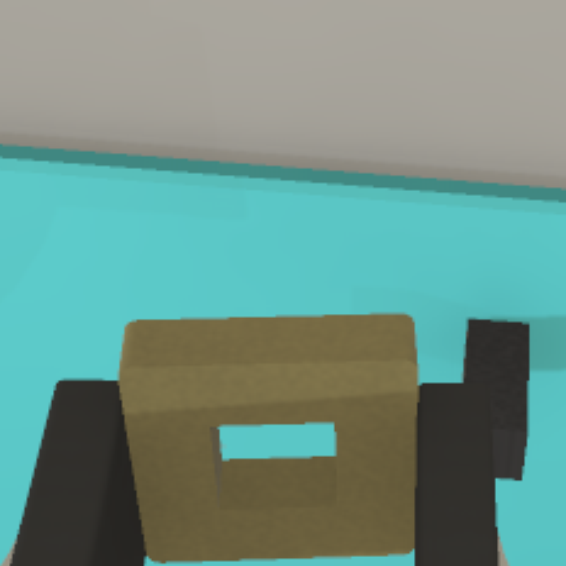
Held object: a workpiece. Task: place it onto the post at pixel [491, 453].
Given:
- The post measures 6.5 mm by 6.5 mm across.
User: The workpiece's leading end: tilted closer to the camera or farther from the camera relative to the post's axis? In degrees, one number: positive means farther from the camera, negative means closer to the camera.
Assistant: -3.1
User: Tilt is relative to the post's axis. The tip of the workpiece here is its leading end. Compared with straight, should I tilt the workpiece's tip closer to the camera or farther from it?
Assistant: Farther from the camera.
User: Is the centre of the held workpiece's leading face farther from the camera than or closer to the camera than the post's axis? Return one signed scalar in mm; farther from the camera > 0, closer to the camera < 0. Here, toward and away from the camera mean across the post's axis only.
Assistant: -17.4
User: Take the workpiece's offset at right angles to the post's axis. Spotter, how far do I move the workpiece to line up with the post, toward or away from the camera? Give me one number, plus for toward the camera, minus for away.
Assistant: -17.4 mm
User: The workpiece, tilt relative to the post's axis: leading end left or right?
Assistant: left
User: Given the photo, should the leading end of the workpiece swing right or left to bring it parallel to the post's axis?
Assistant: right
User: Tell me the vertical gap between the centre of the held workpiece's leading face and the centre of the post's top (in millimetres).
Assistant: 17.7 mm
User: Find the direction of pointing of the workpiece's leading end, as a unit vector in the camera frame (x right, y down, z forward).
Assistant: [-0.05, -0.66, 0.75]
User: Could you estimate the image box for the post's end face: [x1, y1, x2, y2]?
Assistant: [456, 426, 528, 480]
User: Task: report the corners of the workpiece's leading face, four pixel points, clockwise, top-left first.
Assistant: [123, 317], [414, 310], [411, 504], [153, 512]
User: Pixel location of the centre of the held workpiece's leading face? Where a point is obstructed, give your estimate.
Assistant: [276, 417]
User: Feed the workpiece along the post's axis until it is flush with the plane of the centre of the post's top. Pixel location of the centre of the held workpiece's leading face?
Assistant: [303, 289]
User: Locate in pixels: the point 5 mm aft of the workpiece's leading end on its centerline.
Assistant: [275, 461]
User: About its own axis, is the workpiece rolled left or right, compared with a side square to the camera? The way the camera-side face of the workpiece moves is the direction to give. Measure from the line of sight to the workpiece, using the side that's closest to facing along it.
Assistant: left
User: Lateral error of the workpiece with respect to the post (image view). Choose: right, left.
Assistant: Left
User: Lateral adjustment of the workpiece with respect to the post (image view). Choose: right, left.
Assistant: Right
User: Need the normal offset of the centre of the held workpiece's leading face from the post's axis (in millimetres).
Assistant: 26.1 mm
